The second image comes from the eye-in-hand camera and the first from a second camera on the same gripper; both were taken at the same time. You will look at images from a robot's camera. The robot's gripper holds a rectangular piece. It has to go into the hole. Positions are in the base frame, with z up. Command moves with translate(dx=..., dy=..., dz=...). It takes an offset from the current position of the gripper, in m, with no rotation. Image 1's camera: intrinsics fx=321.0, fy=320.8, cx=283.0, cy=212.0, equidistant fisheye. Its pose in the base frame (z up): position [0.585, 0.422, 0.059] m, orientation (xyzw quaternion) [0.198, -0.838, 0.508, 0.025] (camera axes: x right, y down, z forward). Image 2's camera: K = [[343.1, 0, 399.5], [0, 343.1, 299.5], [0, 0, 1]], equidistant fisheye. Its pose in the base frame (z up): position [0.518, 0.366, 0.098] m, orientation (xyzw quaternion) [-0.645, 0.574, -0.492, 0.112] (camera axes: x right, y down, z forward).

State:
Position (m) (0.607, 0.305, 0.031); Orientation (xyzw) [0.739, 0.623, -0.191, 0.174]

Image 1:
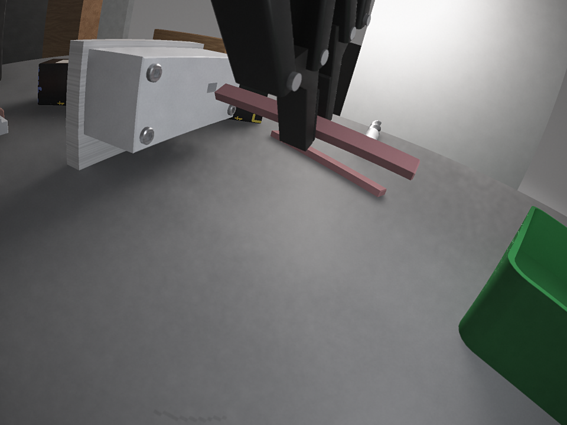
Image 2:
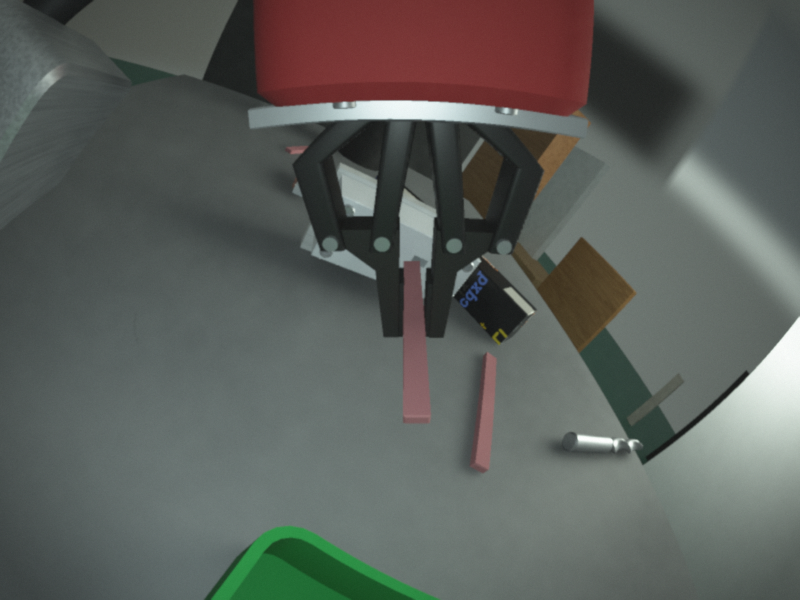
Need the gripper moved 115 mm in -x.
translate(dx=-0.115, dy=0.000, dz=0.000)
